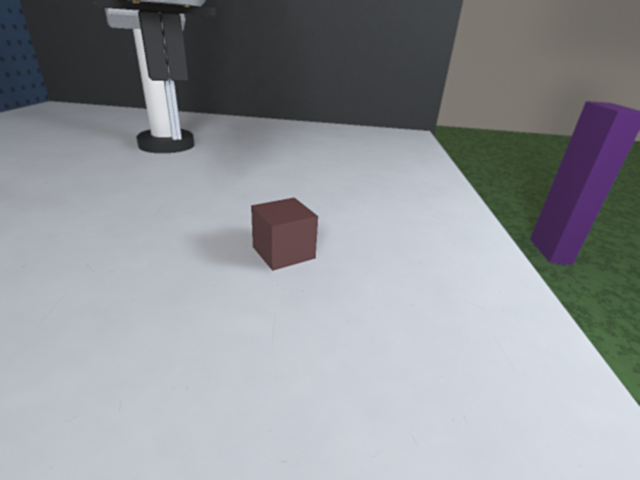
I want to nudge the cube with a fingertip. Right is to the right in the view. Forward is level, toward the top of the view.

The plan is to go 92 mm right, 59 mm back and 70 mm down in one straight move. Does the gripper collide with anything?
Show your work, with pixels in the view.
Path of the gripper's tip: (176, 138) to (270, 241)
Height above the table: 93 mm to 23 mm
After 110 mm, a finger hits the cube at (257, 211).
Answer: Yes.
